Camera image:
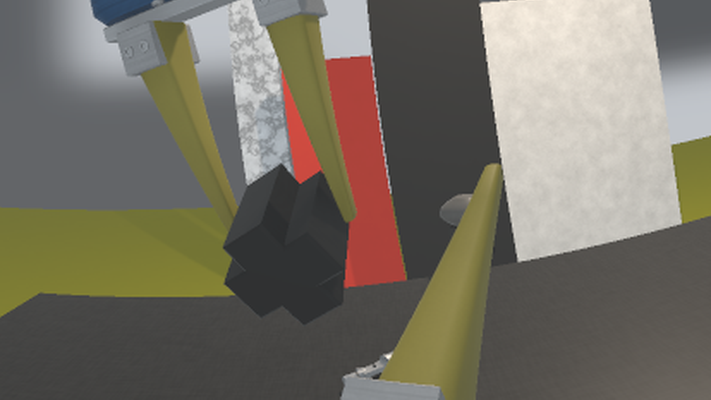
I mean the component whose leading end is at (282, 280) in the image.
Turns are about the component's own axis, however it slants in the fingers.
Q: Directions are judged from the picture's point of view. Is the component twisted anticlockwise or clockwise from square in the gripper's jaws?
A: Anticlockwise
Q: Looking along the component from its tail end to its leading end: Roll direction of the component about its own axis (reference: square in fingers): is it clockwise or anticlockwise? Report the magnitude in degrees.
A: Clockwise, 13°
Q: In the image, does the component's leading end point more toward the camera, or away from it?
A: Toward
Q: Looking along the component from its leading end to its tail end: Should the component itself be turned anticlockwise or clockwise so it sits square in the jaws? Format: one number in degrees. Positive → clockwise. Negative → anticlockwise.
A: 13
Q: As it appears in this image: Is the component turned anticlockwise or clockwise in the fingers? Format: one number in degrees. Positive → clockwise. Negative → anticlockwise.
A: -13
